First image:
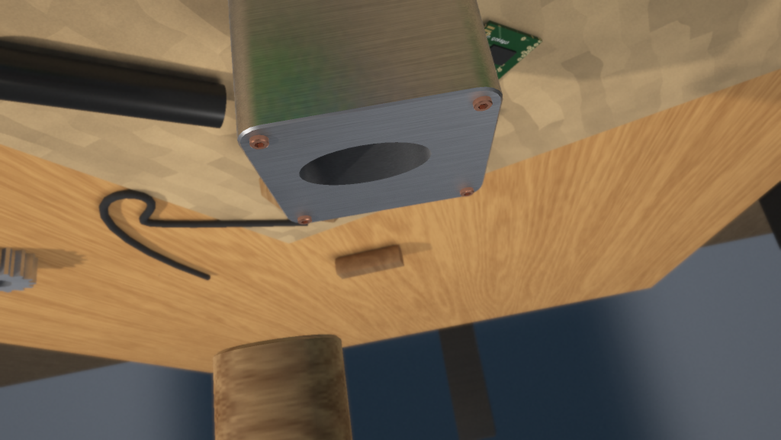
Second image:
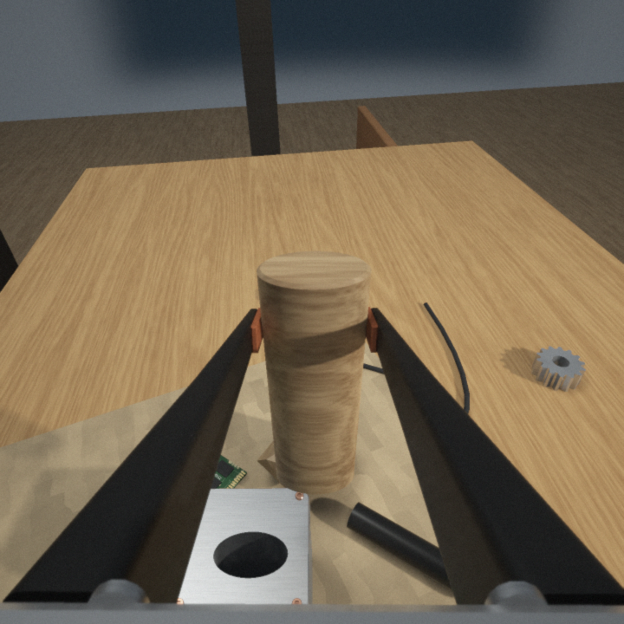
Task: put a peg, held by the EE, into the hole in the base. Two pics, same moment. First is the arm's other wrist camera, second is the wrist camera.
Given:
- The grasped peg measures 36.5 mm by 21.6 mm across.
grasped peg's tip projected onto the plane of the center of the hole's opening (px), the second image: (316, 519)
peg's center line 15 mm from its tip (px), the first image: (281, 399)
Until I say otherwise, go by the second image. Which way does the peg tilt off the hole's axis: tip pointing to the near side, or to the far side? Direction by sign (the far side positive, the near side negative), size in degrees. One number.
0
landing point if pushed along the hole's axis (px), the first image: (265, 208)
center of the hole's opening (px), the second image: (250, 554)
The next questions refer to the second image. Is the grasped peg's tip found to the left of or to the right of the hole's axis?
right
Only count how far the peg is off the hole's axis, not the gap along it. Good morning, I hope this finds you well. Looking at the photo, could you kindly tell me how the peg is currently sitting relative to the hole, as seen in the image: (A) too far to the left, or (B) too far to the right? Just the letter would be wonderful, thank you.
B
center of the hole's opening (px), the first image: (365, 164)
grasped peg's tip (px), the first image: (277, 344)
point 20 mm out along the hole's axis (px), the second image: (246, 534)
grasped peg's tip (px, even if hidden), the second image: (315, 474)
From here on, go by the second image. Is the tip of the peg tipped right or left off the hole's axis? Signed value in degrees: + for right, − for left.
-1
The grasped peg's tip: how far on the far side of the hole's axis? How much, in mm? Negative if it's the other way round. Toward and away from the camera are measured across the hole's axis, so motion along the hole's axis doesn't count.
11.7
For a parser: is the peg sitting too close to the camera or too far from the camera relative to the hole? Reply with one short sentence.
It is too far from the camera.
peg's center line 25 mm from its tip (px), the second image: (315, 442)
